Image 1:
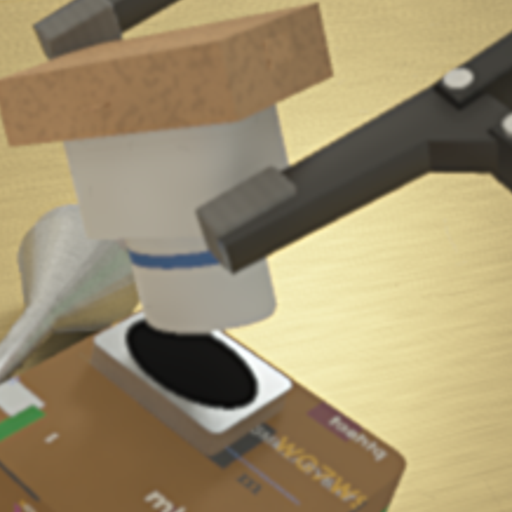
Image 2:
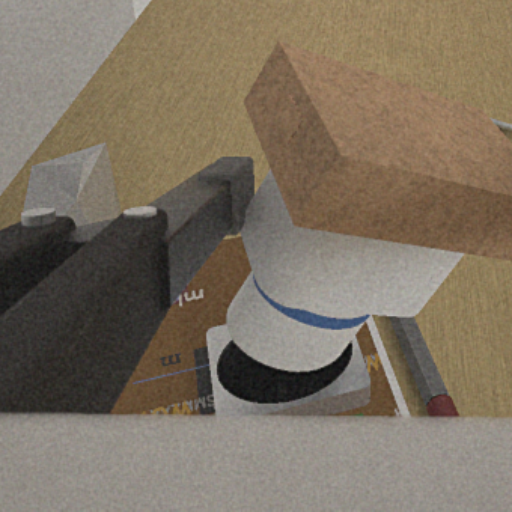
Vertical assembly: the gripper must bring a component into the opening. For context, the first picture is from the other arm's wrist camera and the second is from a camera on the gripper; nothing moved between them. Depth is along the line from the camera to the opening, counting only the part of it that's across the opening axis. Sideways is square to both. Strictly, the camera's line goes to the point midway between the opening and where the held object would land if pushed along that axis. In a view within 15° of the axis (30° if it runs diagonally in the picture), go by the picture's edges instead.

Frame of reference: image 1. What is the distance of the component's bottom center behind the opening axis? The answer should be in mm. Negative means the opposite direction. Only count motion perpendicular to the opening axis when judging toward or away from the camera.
2
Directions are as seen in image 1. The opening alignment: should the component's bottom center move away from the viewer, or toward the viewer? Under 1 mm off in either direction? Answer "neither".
Toward
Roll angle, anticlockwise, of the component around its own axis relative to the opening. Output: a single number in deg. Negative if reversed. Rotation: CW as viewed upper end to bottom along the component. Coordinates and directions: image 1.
6.1
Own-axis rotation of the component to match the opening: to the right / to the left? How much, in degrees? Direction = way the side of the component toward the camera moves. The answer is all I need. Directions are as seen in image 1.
6.1 degrees left
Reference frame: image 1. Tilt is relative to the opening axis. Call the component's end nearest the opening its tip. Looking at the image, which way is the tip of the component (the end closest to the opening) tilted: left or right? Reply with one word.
right
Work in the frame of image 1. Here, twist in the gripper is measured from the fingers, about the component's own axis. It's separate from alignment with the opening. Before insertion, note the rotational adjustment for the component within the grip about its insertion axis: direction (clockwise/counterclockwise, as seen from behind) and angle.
Clockwise, 27.3°
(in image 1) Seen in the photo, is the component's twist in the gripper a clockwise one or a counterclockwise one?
It's a counterclockwise twist.
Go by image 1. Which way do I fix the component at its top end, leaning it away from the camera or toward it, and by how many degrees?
Toward the camera, 18.2°
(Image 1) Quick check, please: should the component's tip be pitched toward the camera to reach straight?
No
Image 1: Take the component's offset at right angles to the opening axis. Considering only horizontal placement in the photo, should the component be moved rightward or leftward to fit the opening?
It should be moved leftward.
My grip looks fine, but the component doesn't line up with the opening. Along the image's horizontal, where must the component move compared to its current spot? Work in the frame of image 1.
To the left of it.
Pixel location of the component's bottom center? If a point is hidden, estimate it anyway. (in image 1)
(210, 314)
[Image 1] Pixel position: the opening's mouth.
(190, 361)
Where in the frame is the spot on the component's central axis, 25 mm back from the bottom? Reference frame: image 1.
(184, 203)
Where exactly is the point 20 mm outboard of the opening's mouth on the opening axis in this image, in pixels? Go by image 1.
(208, 290)
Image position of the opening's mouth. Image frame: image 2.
(285, 356)
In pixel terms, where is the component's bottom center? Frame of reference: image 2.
(284, 331)
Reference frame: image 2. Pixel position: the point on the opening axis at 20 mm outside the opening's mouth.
(281, 298)
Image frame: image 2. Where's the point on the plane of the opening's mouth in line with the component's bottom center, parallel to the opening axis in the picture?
(287, 366)
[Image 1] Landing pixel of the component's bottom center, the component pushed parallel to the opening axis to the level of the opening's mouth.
(199, 356)
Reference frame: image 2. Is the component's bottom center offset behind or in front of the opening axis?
In front
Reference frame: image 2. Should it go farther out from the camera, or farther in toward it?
Farther out from the camera, 3 mm.
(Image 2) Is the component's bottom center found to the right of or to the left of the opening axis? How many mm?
0 mm
